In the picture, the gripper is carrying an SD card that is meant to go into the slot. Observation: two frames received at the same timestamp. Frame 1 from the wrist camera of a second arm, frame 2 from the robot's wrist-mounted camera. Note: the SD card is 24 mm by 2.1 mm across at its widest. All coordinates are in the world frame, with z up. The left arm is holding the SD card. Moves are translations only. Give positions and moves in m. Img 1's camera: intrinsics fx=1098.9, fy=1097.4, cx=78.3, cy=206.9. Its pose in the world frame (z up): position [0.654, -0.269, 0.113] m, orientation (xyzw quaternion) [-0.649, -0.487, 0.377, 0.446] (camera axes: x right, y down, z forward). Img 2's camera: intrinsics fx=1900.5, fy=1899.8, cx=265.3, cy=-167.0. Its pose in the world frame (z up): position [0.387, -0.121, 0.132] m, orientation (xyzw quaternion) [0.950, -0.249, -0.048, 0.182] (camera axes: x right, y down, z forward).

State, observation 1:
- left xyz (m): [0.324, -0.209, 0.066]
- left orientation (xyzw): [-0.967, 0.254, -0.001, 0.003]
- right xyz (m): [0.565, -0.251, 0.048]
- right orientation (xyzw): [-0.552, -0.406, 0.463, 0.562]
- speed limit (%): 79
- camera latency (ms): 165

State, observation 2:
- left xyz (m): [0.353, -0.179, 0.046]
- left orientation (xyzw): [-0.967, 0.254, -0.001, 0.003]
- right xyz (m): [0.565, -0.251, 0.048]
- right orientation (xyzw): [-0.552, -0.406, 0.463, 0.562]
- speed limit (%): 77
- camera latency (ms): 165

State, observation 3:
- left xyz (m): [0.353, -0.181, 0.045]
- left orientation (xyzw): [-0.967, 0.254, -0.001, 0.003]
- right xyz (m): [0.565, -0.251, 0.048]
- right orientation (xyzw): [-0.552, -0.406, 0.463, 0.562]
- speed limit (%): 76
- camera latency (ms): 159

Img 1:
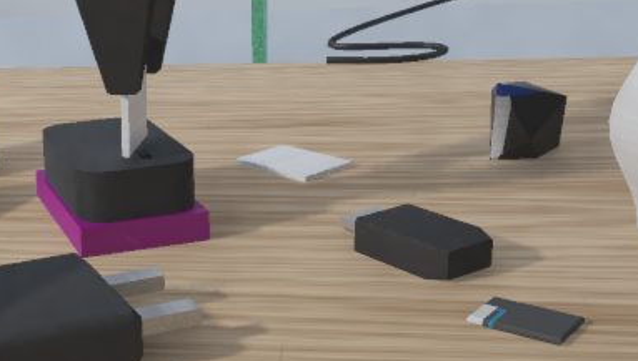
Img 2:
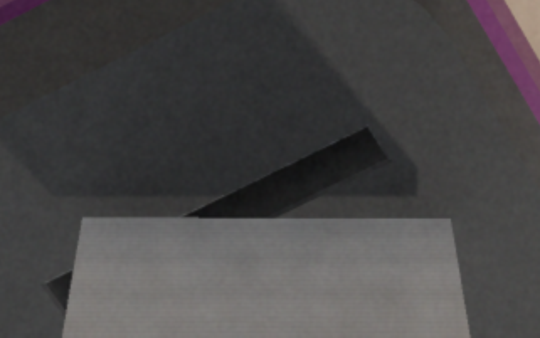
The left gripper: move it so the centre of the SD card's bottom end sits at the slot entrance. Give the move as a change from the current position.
[-0.003, 0.001, -0.002]
